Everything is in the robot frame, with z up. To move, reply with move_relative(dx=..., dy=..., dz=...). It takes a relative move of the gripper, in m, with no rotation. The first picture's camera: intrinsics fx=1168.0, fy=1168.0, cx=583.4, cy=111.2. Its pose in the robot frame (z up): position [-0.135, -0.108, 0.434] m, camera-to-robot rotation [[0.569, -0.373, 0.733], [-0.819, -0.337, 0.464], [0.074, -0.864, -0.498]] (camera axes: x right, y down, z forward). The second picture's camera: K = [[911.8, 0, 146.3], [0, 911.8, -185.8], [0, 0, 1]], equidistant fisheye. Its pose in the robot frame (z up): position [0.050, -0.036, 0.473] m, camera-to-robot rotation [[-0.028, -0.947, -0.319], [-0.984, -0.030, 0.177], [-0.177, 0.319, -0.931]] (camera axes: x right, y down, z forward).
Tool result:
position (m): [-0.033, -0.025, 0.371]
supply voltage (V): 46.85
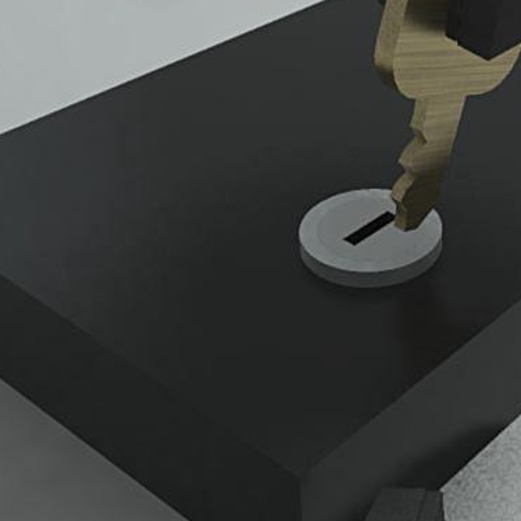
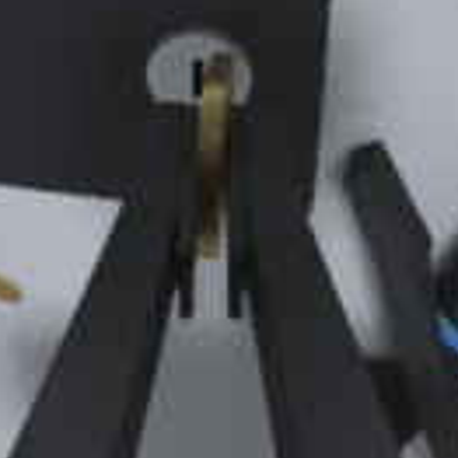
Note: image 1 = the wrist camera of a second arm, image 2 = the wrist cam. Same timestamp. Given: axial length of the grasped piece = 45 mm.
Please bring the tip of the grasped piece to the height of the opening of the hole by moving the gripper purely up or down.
move_relative(dx=0.000, dy=0.000, dz=-0.003)

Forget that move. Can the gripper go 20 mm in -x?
move_relative(dx=-0.020, dy=0.000, dz=0.000)
